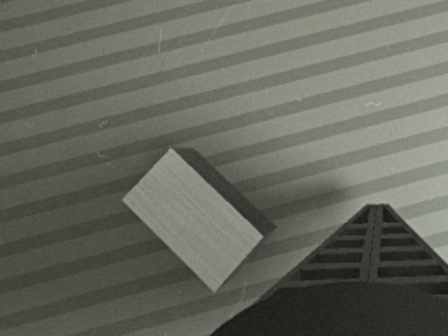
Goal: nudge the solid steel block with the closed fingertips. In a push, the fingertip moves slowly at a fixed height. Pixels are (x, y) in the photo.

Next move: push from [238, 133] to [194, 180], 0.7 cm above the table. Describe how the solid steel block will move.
It slides, and turns counterclockwise by about 30° (seen from above).
